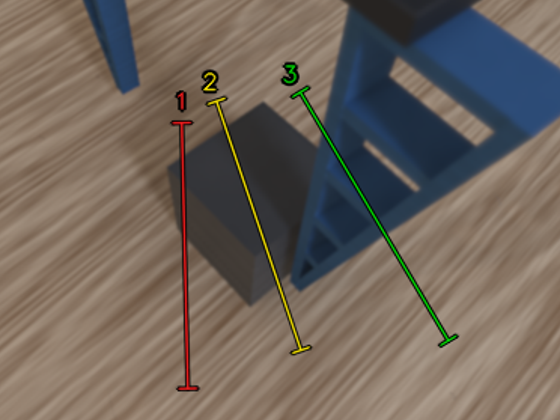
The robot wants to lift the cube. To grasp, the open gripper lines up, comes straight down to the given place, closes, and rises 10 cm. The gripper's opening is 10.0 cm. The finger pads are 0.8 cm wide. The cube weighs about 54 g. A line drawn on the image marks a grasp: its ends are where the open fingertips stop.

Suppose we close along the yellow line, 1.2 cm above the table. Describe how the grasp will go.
It's held firmly, and lifts cleanly.
